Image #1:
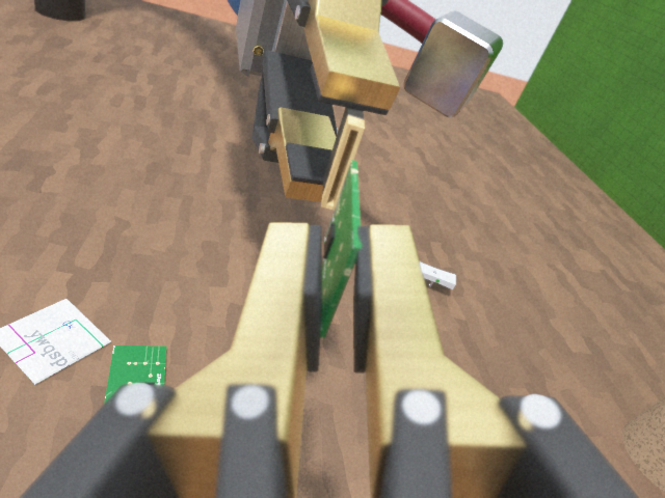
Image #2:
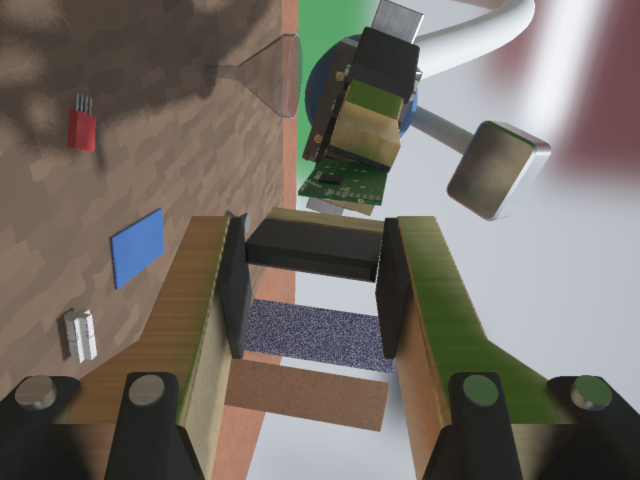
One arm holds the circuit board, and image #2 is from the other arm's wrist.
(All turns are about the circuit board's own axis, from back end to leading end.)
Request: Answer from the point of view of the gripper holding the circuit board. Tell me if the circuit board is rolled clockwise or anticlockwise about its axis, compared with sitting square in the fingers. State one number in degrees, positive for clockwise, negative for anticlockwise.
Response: 15.8

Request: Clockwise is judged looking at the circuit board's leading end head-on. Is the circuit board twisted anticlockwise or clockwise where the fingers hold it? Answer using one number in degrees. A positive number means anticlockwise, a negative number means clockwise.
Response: 15.8
